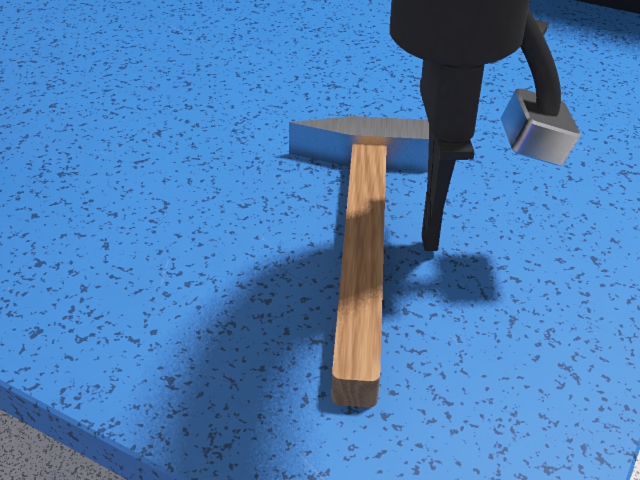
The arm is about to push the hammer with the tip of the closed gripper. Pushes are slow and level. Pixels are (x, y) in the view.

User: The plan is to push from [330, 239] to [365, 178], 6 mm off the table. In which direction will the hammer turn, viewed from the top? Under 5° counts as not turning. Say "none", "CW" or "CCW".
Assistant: CCW
